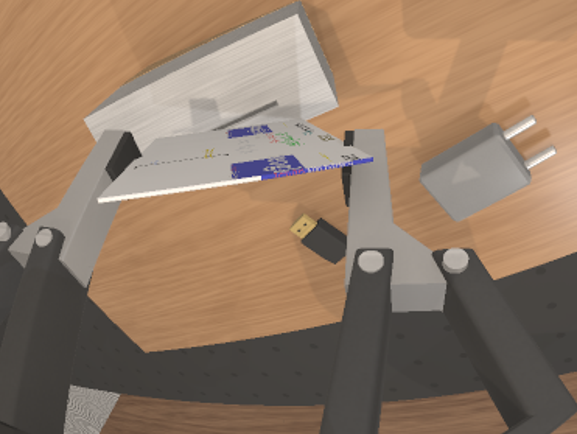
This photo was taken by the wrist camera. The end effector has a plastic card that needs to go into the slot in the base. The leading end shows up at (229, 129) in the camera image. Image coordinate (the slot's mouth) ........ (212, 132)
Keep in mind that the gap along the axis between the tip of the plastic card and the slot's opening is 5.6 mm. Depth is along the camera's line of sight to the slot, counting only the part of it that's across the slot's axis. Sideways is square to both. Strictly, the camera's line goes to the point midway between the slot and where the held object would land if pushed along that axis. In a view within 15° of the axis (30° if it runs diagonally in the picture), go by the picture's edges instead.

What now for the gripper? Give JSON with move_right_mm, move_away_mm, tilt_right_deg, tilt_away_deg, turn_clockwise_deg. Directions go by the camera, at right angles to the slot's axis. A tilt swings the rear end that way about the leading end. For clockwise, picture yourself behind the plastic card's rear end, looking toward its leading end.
{"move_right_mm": -5.3, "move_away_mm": 6.5, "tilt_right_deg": -2, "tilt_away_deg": 18, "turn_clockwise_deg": -19}
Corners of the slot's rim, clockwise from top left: (155, 156), (272, 103), (274, 106), (157, 159)
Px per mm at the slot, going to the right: 2.6
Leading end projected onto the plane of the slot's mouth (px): (231, 123)
